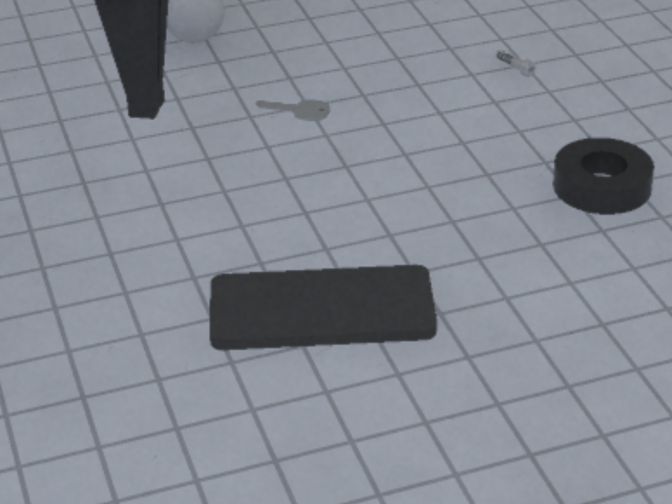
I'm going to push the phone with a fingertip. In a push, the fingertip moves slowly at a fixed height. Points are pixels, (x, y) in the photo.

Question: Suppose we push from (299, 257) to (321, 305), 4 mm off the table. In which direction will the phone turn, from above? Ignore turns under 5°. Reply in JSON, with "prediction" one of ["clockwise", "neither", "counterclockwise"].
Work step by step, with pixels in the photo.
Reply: In the photo, it goes mostly down.
The center of mass is at (322, 306).
The push's line passes through the center of mass.
Pushing down, through the center of mass, slides it with almost no turn.
Answer: {"prediction": "neither"}
